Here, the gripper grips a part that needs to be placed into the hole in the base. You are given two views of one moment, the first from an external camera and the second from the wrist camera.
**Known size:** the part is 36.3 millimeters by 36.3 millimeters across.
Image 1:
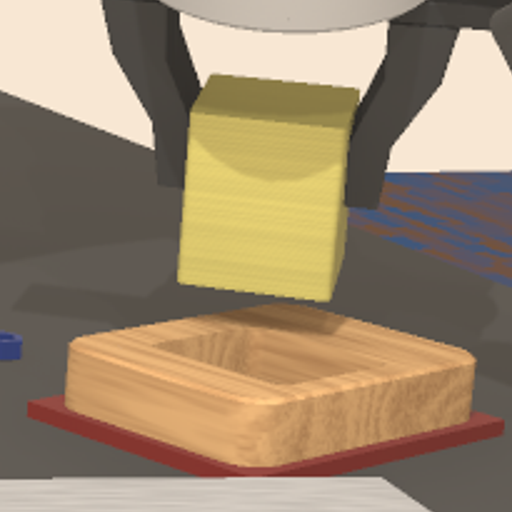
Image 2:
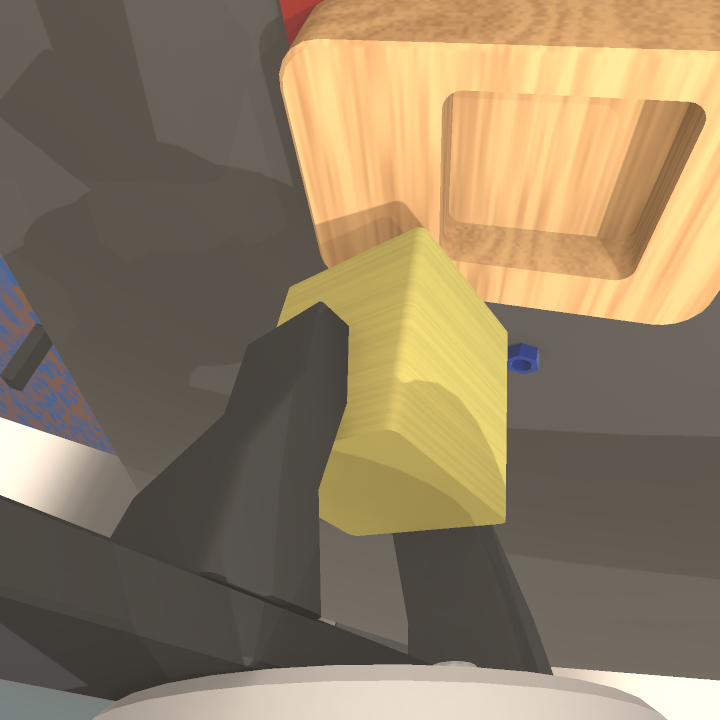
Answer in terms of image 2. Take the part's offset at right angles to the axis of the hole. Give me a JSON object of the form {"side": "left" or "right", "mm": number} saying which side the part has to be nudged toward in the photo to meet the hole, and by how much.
{"side": "right", "mm": 24}
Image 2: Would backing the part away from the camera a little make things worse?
Yes
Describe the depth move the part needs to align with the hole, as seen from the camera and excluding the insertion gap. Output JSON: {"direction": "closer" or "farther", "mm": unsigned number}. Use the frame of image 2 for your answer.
{"direction": "closer", "mm": 27}
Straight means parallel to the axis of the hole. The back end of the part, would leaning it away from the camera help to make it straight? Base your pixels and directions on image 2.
Yes
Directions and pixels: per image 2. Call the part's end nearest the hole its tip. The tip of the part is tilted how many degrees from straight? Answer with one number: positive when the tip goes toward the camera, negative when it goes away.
-5°
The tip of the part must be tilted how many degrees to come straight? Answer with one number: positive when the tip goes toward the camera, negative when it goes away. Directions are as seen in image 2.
+5°
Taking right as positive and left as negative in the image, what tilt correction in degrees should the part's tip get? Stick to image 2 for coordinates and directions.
6°
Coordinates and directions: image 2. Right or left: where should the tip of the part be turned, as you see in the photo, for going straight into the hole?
right
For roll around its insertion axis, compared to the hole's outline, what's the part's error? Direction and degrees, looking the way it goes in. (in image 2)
Counterclockwise 33°
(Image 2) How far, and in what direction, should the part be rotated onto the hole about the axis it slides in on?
33 degrees clockwise
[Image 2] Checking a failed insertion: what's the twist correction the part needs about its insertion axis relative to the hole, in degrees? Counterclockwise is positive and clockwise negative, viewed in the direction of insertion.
-33°
